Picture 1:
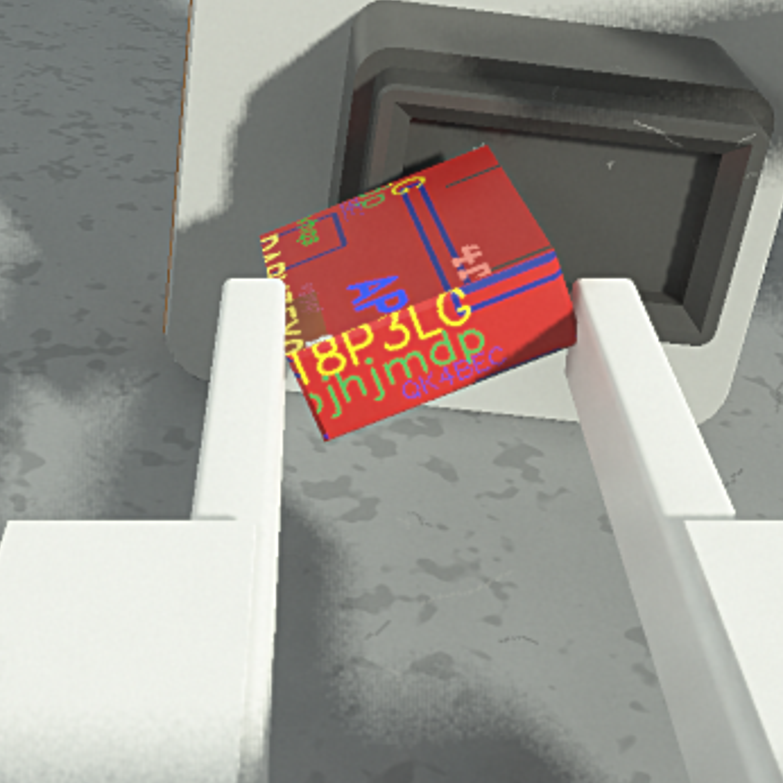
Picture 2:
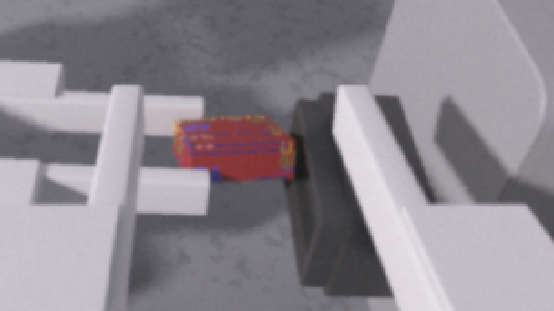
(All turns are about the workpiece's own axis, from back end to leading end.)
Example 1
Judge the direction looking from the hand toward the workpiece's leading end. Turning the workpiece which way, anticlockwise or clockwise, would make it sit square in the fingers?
clockwise
